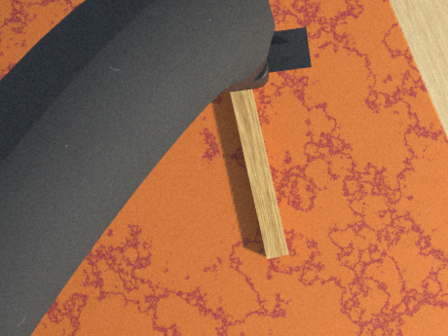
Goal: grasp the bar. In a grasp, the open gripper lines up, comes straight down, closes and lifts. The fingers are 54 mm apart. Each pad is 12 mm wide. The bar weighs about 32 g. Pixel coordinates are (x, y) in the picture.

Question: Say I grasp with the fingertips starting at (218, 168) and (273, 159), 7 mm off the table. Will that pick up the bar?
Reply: Yes
